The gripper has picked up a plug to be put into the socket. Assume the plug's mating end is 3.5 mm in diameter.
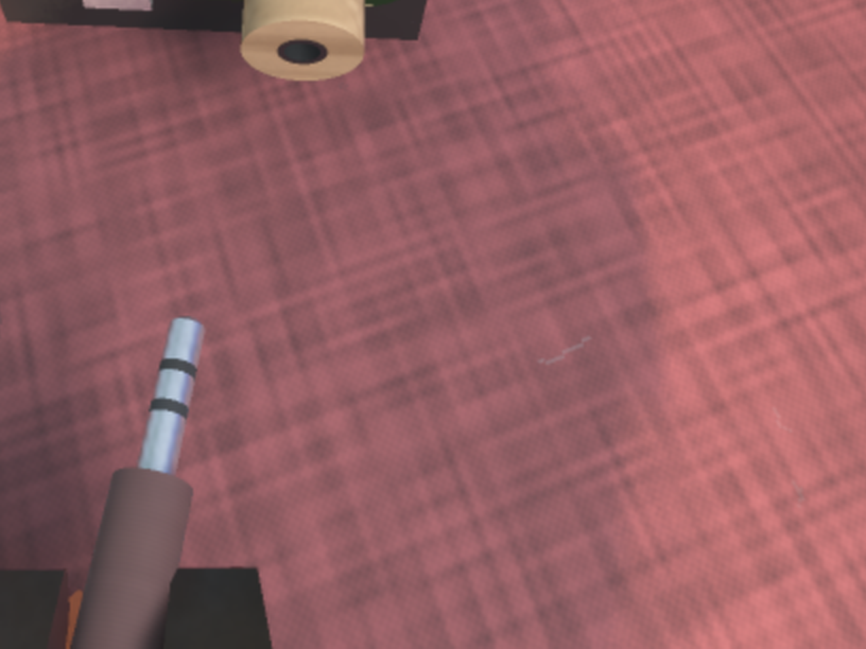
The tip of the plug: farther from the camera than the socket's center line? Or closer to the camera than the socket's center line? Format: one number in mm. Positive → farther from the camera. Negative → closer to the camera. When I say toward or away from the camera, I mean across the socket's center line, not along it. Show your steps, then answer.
Tip at (188,321), socket at (302,51)
Gap along the axis ≈ 29.8 mm
Pushed straight in, it lands at (213,45)
Its miss has a component of 1.2 px closer to the camera
Scale that way ≈ 4.24 px/mm
Offset = 1.2 / 4.24 = 0.3 mm
=> -0.3

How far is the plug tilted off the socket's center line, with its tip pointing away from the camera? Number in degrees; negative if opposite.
8

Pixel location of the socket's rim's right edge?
(320,52)

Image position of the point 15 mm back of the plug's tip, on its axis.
(150,496)

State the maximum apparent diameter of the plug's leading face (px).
25

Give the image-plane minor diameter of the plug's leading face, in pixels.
11

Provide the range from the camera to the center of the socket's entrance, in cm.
12.3 cm

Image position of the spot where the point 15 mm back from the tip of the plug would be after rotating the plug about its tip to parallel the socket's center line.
(171,504)

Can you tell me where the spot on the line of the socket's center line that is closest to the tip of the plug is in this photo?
(294,328)
